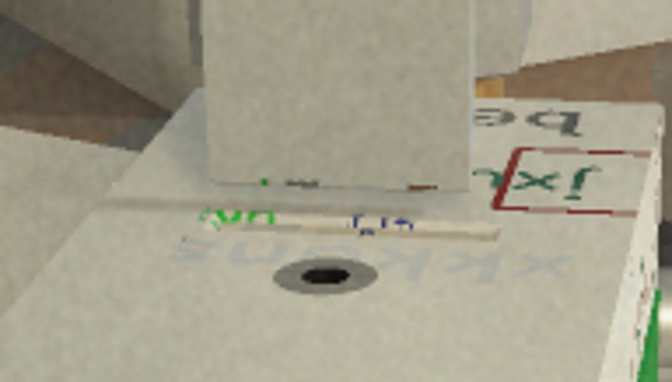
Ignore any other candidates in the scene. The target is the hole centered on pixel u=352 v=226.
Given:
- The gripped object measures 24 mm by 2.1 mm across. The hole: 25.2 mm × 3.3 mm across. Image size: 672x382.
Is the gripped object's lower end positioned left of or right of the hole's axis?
Left

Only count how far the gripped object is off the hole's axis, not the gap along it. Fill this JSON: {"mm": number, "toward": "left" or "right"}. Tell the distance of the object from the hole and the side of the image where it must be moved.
{"mm": 0.9, "toward": "right"}

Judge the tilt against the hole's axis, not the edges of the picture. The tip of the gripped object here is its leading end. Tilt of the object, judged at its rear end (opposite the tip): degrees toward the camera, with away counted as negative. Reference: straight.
-6°

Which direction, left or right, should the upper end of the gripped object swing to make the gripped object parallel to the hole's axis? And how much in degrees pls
1° left

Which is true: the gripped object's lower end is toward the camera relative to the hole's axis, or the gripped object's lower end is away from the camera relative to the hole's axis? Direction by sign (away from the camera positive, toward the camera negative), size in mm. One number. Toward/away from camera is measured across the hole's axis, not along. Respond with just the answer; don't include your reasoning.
4.9

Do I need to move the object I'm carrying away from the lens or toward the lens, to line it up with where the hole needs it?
I need to move it toward the lens.
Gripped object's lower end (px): [341, 186]
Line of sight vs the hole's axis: 71°
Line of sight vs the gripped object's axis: 78°
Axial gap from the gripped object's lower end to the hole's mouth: 2.1 mm
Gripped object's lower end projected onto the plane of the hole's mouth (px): [342, 208]
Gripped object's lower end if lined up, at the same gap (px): [352, 203]
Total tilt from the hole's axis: 6°
